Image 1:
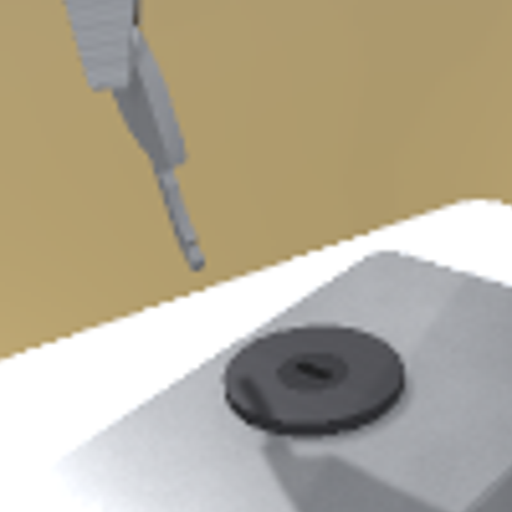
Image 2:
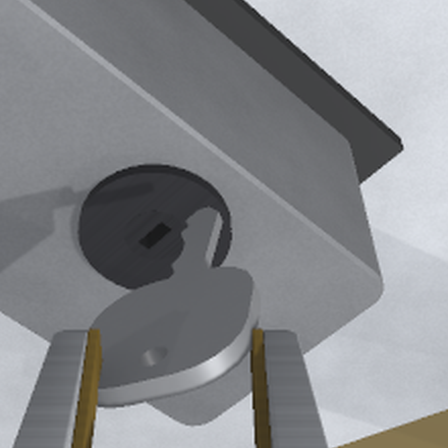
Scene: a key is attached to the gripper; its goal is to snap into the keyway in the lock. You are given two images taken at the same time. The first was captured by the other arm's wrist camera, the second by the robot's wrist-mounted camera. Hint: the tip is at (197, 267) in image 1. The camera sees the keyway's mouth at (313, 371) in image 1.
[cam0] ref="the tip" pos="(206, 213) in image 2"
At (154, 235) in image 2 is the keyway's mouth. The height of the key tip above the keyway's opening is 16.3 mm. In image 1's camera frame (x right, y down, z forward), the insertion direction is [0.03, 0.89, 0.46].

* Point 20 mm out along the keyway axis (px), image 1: (305, 266)
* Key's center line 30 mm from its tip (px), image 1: (146, 118)
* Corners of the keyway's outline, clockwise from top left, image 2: (137, 242), (161, 221), (172, 229), (148, 249)
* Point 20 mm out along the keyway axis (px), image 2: (150, 305)
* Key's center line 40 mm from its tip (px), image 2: (162, 350)
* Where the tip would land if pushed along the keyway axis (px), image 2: (206, 160)
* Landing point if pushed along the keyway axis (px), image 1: (206, 349)
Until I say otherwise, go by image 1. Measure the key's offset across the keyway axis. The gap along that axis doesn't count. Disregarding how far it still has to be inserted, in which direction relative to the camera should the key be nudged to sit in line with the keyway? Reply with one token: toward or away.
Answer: toward
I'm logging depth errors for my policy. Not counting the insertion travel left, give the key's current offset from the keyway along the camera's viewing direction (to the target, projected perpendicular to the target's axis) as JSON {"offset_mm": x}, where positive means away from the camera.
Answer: {"offset_mm": 10}
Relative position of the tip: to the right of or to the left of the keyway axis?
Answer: Left
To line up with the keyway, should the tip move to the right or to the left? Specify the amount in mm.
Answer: Right, 18 mm
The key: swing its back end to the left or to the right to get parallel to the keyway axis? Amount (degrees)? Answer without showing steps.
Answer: Right, 10°
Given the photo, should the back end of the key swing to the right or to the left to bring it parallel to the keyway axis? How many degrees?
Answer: Right, 10°
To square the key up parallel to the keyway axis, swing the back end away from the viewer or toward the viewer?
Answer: Away
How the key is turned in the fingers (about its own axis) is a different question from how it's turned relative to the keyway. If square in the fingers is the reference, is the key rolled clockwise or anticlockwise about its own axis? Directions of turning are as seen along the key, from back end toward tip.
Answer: Anticlockwise
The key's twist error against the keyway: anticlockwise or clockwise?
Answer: The twist error is clockwise.
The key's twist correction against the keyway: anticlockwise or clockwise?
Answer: The twist correction is anticlockwise.
